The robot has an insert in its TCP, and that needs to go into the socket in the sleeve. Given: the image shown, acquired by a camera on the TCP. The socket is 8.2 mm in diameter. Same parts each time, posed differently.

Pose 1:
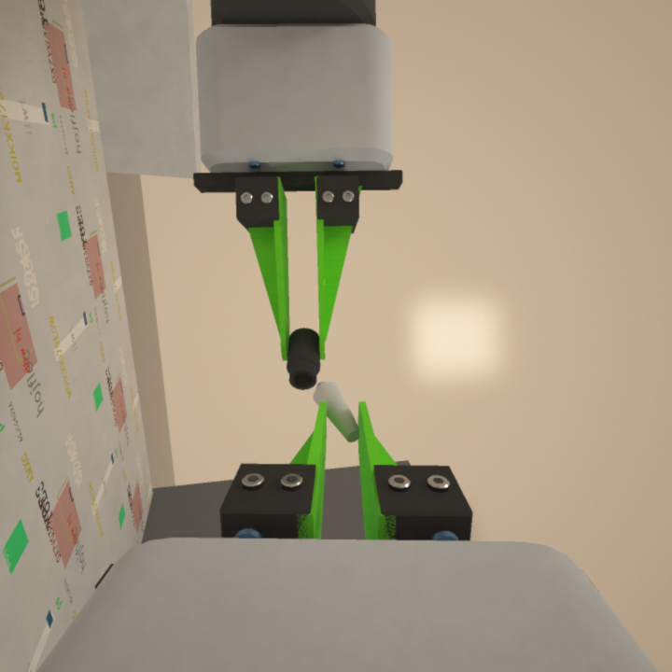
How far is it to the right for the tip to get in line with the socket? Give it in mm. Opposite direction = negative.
-7.6
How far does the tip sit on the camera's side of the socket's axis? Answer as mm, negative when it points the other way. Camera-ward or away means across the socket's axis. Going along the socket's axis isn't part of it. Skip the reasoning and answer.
-1.8
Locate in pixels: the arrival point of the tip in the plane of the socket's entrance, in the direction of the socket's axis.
[321, 383]

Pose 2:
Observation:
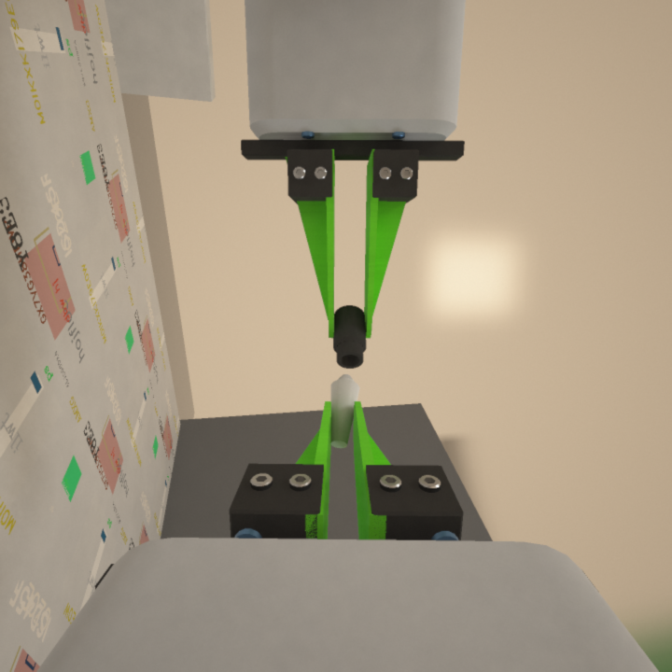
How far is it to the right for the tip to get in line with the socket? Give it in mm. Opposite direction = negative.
1.6
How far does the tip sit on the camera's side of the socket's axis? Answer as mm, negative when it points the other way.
-0.6
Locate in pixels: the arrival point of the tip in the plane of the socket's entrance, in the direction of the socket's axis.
[346, 361]

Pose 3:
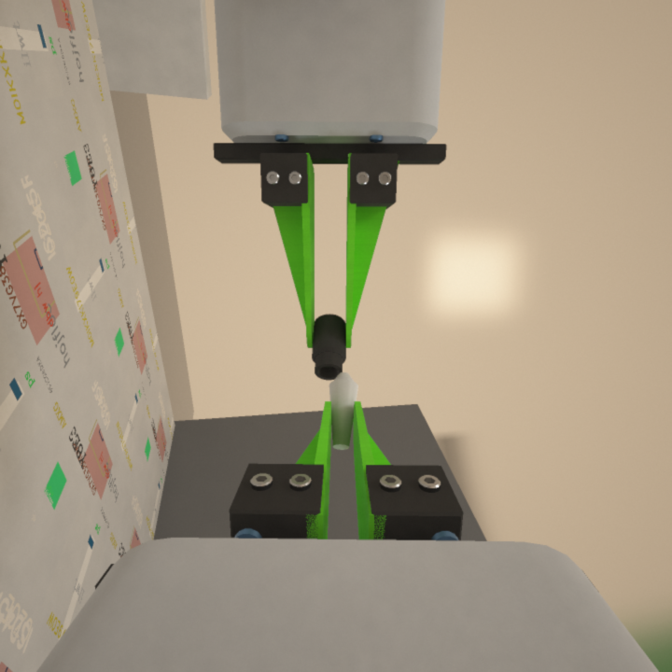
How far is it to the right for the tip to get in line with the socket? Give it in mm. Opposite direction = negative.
-6.4
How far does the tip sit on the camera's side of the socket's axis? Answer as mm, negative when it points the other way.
0.1
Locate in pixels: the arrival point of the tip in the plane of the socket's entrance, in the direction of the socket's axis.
[344, 372]

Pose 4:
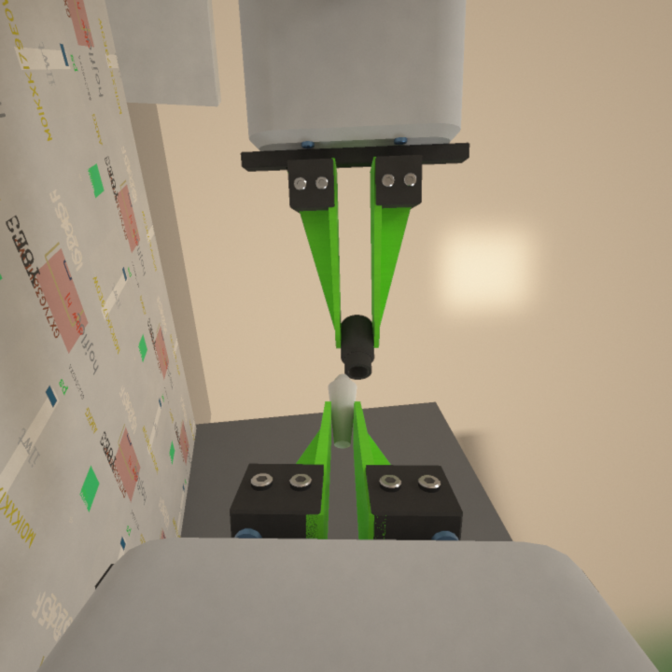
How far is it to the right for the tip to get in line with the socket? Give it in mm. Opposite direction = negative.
6.5
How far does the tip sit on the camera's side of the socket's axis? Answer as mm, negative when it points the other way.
0.3
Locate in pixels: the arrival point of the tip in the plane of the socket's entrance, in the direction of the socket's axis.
[342, 371]

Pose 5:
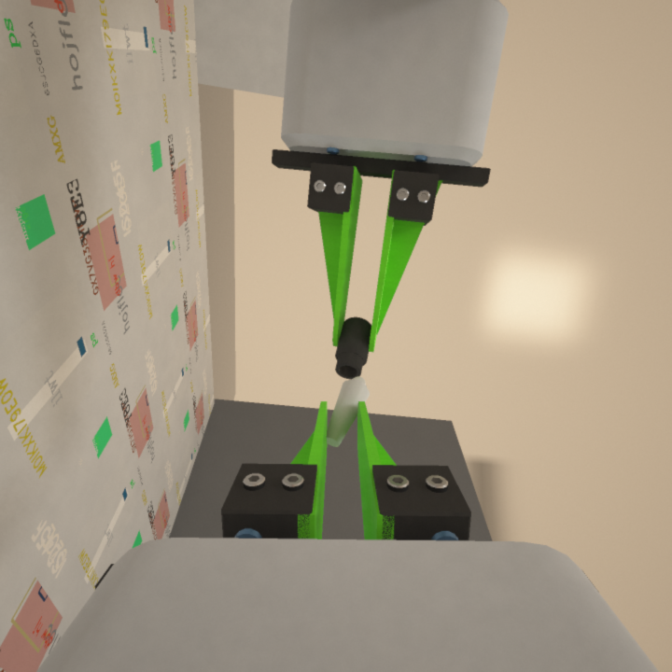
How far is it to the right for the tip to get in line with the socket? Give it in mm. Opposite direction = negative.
-5.7
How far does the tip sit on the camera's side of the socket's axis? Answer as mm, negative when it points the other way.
6.0
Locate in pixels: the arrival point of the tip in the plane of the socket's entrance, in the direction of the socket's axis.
[362, 366]

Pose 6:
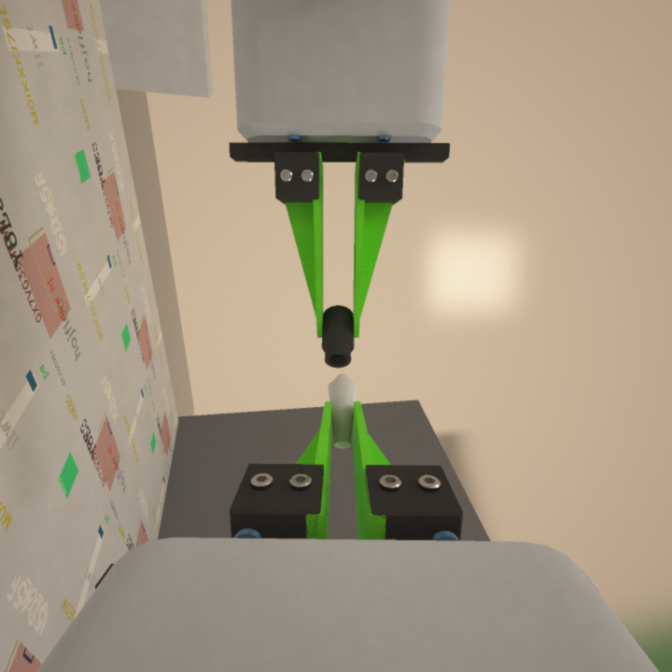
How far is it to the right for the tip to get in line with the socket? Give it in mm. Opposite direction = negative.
-1.9
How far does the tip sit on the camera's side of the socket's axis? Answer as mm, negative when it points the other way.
1.7
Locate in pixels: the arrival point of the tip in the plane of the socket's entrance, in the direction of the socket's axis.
[342, 357]

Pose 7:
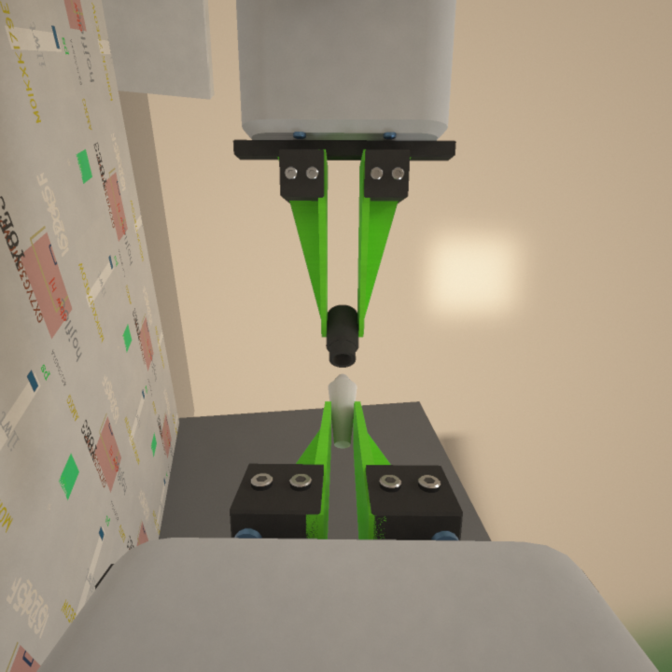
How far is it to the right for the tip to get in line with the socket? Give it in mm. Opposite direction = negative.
0.0
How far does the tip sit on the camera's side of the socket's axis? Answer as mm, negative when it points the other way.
0.0
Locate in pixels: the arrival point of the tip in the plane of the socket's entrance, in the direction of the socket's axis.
[342, 359]

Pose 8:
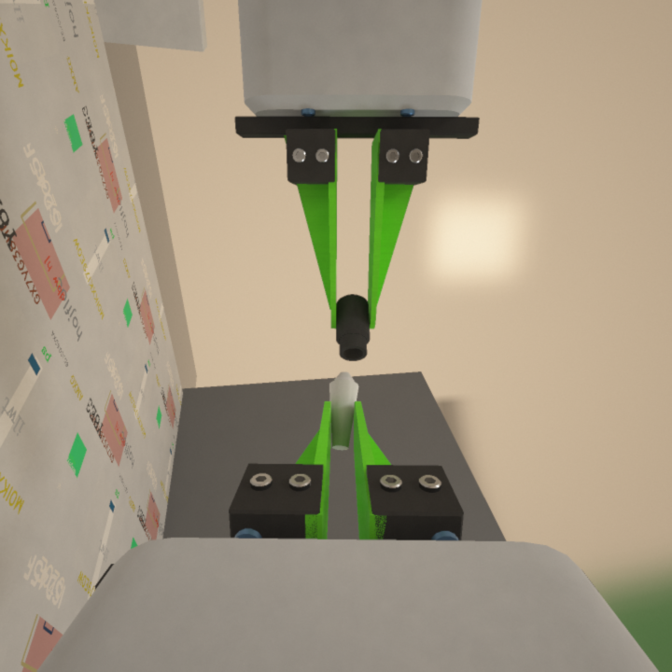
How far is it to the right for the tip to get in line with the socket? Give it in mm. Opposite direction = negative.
3.5
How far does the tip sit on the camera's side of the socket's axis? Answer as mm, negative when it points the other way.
-2.4
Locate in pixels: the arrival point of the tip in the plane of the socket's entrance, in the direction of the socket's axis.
[344, 357]
